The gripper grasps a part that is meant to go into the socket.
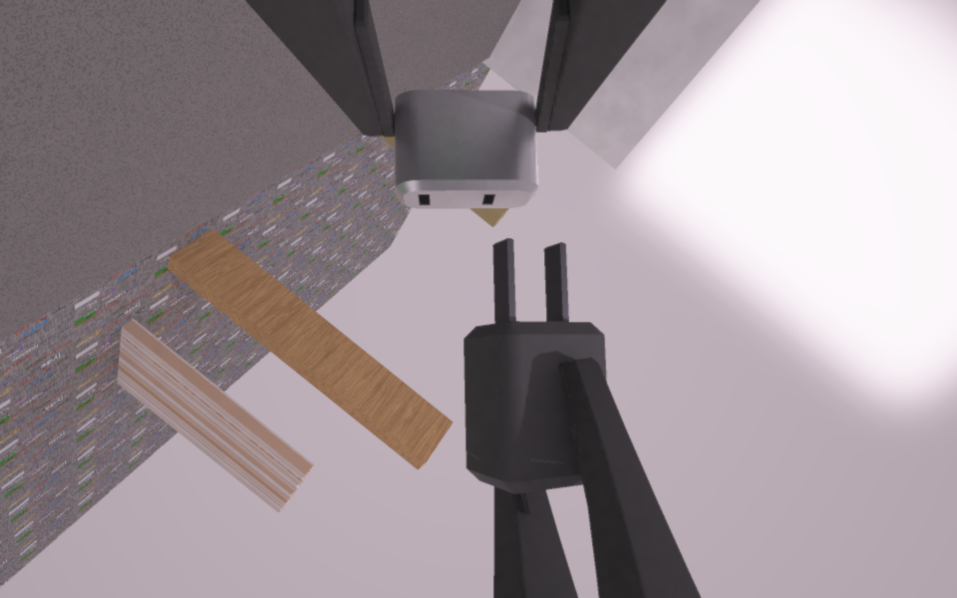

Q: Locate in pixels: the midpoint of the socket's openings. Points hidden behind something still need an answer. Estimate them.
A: [456, 199]
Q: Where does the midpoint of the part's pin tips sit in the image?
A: [529, 242]
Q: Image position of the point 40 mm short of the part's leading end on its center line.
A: [535, 436]
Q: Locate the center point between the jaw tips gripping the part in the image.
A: [537, 366]
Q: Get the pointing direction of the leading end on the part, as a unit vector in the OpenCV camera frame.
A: [-0.02, -0.99, 0.11]
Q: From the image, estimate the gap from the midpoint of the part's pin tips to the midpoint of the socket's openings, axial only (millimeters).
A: 7.0 mm
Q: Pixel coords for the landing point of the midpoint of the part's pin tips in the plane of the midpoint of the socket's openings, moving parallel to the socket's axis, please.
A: [528, 210]
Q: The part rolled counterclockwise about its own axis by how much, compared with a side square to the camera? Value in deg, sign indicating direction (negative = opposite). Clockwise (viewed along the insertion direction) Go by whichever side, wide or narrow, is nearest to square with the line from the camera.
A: -31.6
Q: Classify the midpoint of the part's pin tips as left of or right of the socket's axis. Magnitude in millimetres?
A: right, 14.6 mm
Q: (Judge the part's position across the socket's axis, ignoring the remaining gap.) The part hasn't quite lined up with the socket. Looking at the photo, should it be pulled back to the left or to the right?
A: It should be pulled back to the left.
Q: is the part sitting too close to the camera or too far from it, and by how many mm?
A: too far from the camera, 9.3 mm
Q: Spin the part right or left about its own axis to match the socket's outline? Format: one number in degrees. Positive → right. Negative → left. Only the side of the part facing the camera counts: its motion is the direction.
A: -22.8
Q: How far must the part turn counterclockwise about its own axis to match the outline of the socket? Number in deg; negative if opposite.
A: 22.8
